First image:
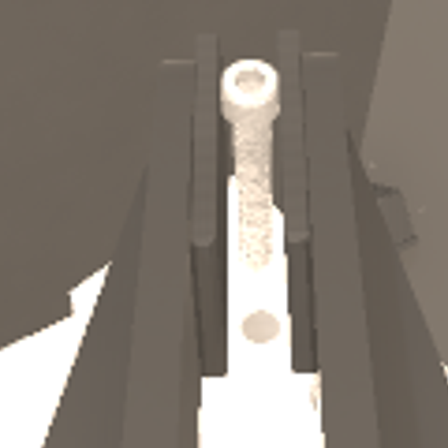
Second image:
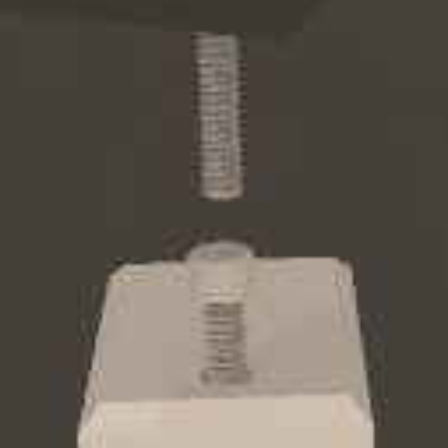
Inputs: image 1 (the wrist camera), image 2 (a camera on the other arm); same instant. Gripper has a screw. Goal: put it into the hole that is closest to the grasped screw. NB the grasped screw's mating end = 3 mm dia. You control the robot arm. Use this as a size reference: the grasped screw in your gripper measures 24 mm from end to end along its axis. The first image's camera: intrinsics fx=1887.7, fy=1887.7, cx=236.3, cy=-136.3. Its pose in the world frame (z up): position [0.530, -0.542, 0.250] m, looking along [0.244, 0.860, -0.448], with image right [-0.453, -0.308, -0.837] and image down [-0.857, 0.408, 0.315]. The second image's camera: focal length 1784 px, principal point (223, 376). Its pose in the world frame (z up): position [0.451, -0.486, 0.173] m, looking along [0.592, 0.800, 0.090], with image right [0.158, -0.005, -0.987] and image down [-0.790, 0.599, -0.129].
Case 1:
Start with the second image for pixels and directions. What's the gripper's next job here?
It's lined up and straight, so guide it straight in.
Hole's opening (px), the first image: (260, 325)
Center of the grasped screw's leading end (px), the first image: (256, 258)
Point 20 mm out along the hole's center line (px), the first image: (250, 191)
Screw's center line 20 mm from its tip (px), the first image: (251, 112)
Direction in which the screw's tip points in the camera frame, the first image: [0.03, 0.72, 0.69]
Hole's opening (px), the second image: (228, 323)
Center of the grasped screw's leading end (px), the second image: (222, 193)
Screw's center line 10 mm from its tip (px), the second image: (218, 60)
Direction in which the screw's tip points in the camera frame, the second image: [0.03, 0.91, 0.42]
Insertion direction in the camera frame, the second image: [0.05, 0.91, 0.41]
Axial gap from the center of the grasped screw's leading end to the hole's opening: 10 mm
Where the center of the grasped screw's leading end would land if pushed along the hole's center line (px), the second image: (228, 323)
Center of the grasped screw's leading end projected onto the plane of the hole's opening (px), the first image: (261, 325)

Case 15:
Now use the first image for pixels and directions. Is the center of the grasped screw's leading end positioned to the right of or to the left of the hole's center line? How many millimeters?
0 mm
